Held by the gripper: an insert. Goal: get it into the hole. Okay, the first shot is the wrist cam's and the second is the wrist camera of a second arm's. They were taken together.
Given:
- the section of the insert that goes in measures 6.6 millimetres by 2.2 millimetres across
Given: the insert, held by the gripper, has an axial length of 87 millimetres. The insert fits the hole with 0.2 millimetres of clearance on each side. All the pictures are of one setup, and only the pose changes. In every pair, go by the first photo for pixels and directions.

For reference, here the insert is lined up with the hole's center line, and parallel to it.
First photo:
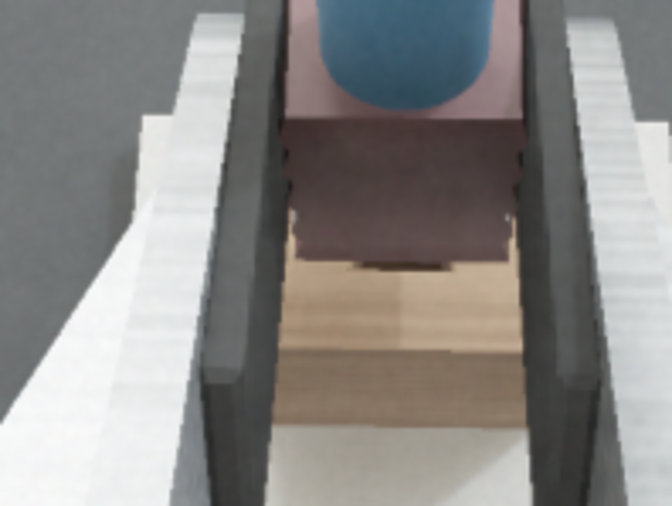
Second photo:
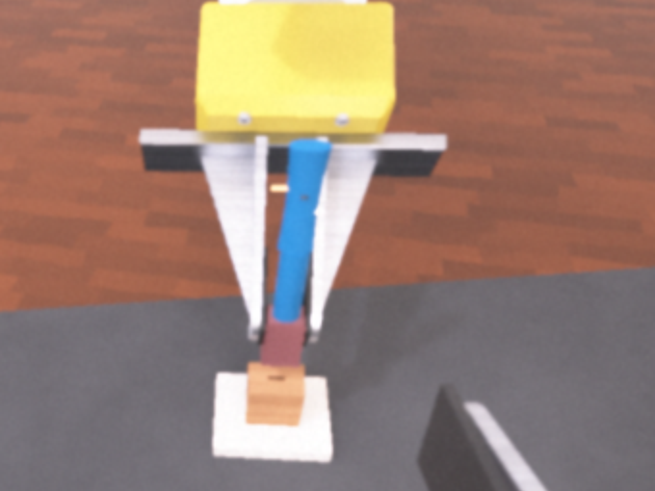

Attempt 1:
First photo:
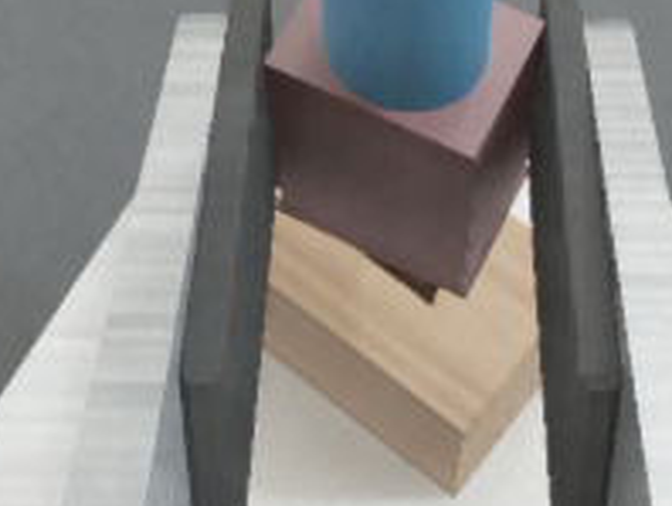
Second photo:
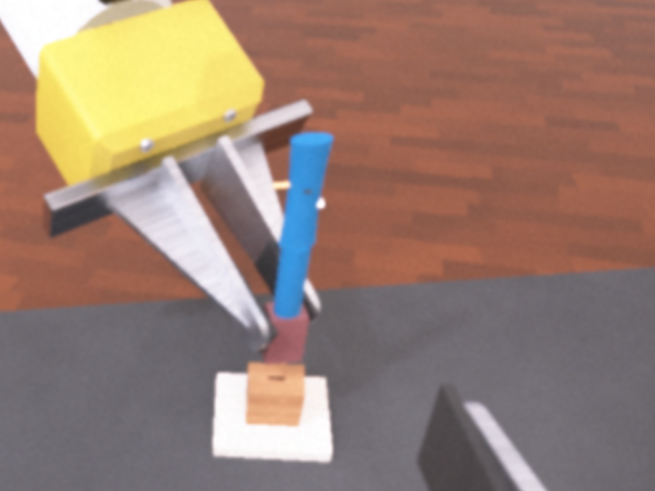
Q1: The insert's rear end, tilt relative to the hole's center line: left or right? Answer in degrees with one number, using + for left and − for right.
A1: 0
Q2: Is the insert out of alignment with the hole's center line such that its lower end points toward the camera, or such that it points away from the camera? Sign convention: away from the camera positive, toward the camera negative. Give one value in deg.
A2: 0
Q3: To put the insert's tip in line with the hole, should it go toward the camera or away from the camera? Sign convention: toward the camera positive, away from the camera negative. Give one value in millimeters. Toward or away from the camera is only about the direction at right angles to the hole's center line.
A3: 0.1
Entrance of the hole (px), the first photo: (403, 262)
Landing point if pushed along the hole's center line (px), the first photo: (402, 262)
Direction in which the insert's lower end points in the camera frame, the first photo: [0.00, 0.46, 0.89]
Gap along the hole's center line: 8.5 mm

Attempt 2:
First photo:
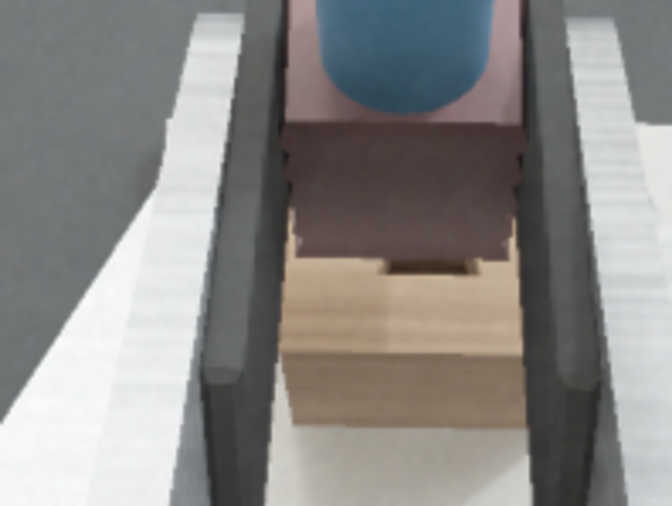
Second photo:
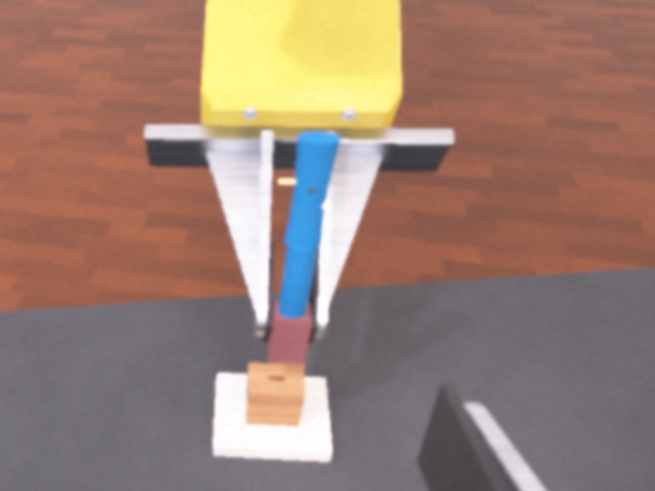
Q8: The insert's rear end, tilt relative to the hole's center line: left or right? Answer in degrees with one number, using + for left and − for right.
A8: 0
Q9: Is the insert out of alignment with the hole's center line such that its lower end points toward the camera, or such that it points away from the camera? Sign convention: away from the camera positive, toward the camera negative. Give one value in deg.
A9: 1
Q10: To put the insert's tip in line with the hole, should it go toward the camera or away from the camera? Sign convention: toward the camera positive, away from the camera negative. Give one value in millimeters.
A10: 0.0
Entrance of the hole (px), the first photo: (428, 257)
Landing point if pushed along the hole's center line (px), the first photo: (402, 256)
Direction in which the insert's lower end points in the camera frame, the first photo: [0.01, 0.44, 0.90]
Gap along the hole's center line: 8.3 mm

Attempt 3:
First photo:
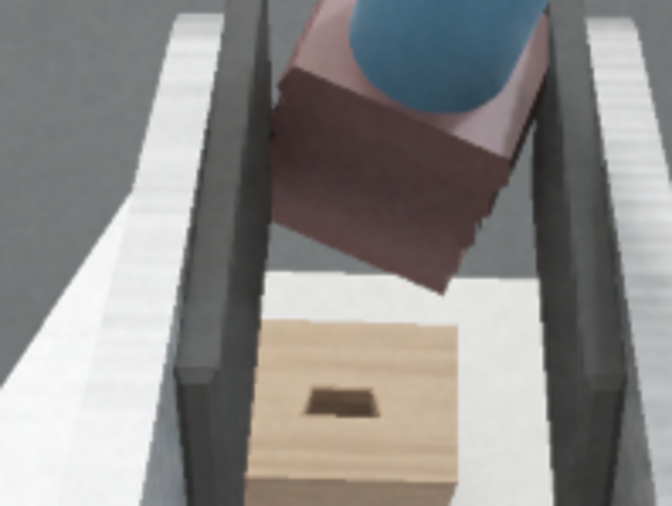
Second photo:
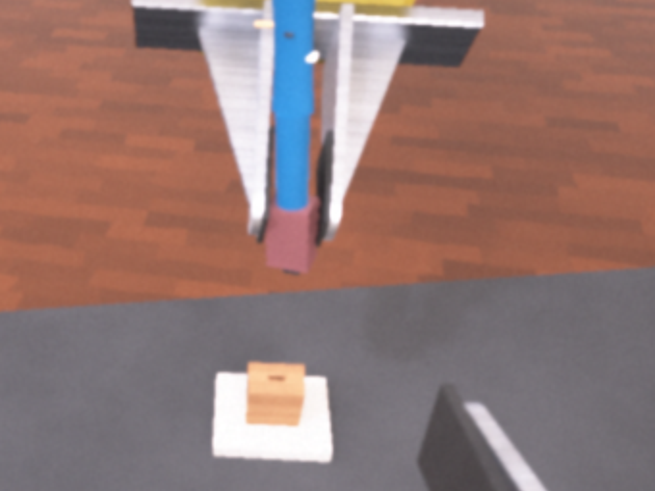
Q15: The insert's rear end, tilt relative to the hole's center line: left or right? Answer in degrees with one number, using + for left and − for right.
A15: -6
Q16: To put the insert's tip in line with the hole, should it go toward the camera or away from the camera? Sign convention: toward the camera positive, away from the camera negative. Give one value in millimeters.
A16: -1.3
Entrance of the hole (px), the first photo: (341, 402)
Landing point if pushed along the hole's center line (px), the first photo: (342, 416)
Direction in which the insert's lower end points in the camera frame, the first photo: [-0.15, 0.45, 0.88]
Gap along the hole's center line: 49.8 mm
